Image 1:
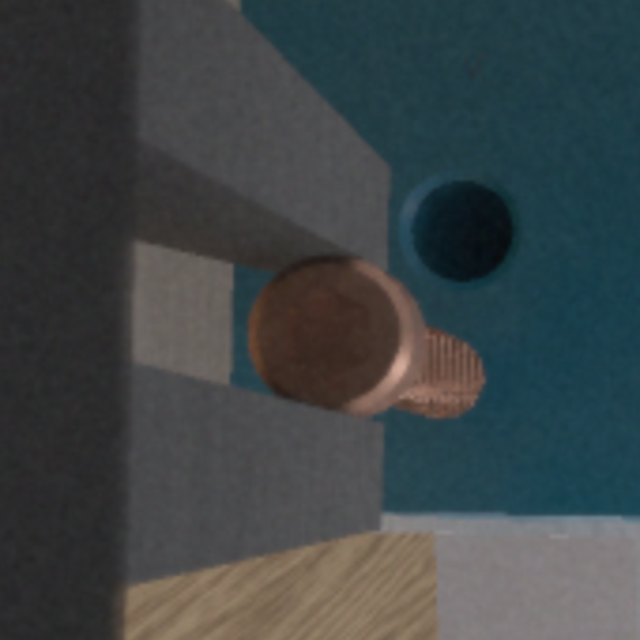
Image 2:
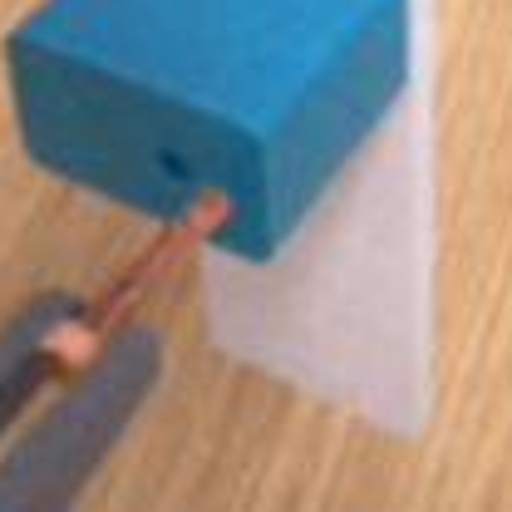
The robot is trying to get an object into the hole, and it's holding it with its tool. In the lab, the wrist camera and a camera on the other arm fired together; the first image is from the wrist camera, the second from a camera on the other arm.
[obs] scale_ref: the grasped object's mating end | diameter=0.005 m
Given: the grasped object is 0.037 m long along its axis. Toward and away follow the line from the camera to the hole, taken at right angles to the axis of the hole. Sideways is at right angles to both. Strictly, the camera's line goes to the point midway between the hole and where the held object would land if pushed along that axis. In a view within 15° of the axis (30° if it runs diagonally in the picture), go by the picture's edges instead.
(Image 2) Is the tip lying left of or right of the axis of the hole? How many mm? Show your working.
Tip at (215,198), hole at (170,167)
Gap along the axis ≈ 1.5 mm
Pushed straight in, it lands at (221,191)
Its miss has a component of 53.8 px right
Scale that way ≈ 6.86 px/mm
Offset = 53.8 / 6.86 = 7.8 mm
So: right, 7.8 mm

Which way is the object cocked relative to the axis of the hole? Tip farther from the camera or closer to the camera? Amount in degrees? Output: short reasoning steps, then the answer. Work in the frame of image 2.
Tip at (215,198)
30 mm back along its center line: (87,333)
If it were straight, that would be at (89,347)
The difference has a component of 8.1 px closer to the camera
At about 3.52 px/mm, that's 8.1 / 3.52 = 2.3 mm
Its back end leans asin(2.3 / 30) = 4° that way, so its tip points farther from the camera
So: farther, 4°

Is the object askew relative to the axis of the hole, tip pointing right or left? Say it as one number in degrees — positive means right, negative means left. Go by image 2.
3
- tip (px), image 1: (442,377)
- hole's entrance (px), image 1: (459,230)
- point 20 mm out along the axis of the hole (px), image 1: (372,191)
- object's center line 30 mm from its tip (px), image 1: (353,343)
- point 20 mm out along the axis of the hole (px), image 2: (88,260)
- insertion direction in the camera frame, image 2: [0.50, -0.52, 0.69]
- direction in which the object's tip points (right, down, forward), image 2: [0.51, -0.45, 0.74]
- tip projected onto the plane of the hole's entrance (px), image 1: (449,378)
